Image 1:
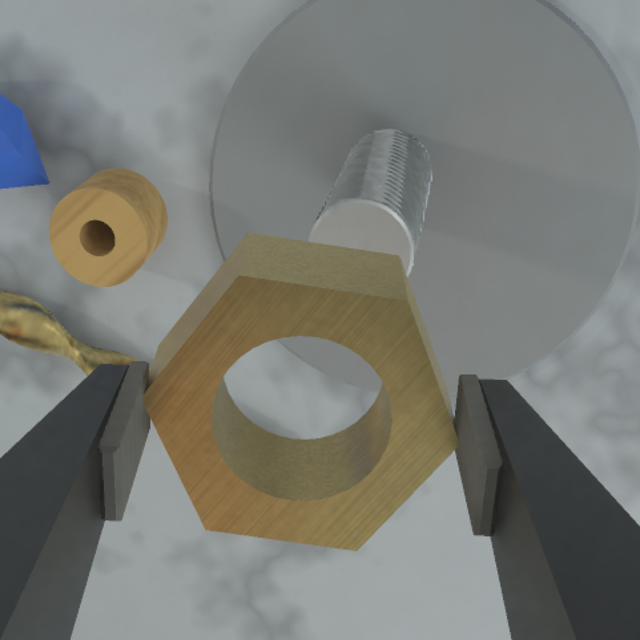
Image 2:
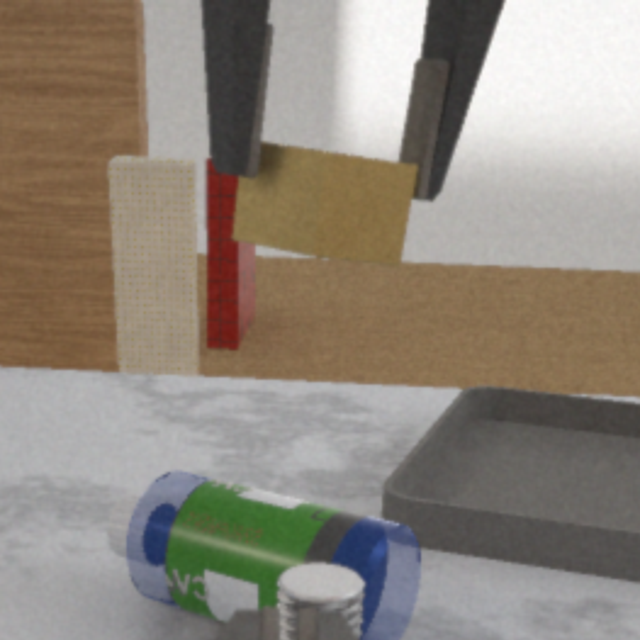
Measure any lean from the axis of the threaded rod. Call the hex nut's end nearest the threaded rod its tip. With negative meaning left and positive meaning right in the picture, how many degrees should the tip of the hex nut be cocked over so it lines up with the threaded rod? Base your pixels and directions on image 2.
6°

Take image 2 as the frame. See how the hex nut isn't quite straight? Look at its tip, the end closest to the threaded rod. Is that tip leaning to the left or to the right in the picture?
Left

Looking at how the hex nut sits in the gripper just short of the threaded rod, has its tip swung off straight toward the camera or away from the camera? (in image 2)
Its tip has swung 4° toward the camera.

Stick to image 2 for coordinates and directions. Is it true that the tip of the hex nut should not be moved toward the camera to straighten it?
Yes

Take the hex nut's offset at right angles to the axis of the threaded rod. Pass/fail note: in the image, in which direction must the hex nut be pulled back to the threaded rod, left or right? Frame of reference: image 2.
Right

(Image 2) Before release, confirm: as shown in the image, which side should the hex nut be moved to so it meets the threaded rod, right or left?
Right

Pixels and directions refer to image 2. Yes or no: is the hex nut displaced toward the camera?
No

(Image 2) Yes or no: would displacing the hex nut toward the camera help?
Yes
